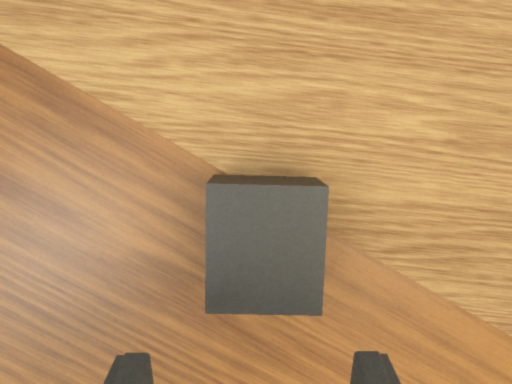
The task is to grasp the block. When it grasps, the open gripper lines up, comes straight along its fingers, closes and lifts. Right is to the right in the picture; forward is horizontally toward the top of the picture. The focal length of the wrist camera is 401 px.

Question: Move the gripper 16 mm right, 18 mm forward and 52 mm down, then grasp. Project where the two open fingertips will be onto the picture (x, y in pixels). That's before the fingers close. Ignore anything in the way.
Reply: [216, 264] and [359, 264]

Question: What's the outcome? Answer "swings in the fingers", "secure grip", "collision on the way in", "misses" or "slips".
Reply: collision on the way in
